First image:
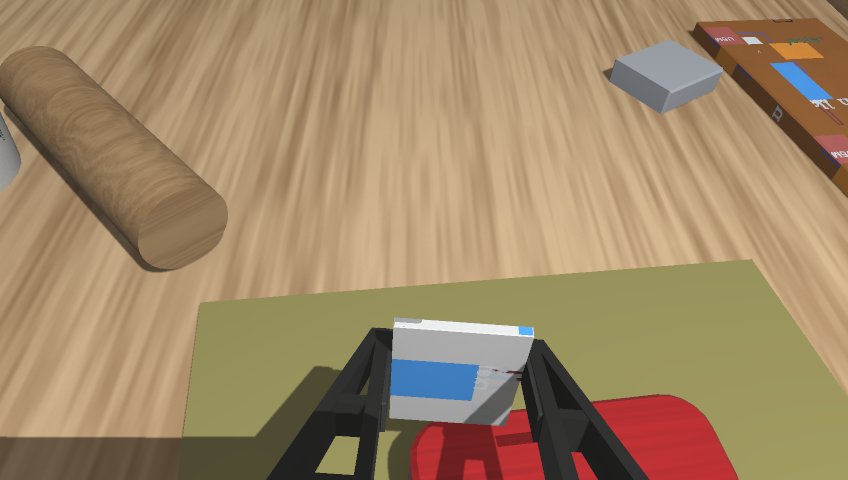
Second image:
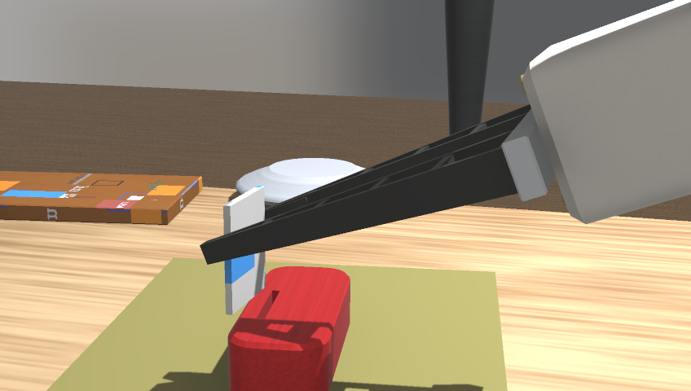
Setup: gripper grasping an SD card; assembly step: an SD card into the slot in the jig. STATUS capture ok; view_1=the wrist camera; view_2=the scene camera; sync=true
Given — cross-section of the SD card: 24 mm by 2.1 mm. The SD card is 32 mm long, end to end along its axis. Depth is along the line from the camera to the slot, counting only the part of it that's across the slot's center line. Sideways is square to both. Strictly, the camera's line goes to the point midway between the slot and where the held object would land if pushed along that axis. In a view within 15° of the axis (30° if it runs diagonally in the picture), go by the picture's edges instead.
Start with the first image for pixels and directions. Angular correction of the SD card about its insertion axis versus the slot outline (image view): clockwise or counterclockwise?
counterclockwise
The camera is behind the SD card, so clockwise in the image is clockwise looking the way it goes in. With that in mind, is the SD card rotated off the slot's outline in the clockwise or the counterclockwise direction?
It's rotated off in the clockwise direction.
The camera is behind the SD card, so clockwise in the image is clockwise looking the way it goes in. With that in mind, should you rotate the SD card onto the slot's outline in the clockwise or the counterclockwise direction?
Rotate it in the counterclockwise direction.
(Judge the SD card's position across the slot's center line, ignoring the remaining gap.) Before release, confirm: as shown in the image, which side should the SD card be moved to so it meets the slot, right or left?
Right
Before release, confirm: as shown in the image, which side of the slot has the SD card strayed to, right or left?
Left
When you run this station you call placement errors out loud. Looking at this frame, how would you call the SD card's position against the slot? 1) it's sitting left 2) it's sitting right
1
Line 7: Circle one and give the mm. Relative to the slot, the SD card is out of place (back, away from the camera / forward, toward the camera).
Forward, toward the camera, 10 mm
